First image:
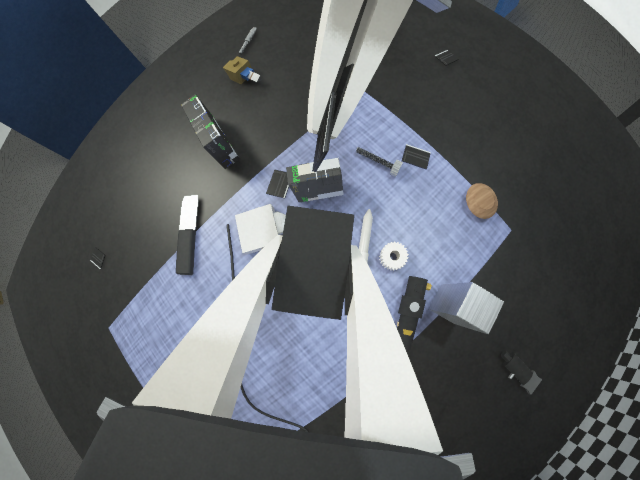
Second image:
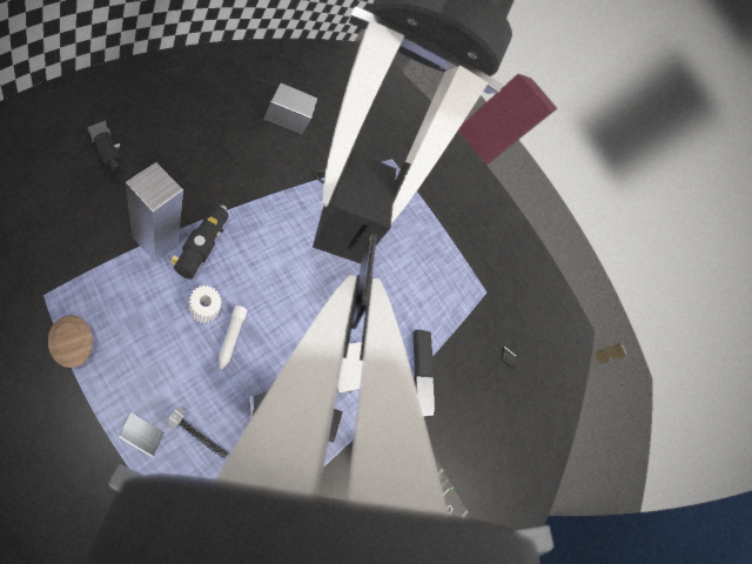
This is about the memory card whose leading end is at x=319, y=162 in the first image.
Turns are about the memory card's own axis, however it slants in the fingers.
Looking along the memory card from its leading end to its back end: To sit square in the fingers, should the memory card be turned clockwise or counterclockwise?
clockwise
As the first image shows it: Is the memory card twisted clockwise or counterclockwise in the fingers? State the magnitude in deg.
counterclockwise, 8 deg
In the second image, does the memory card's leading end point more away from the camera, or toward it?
away
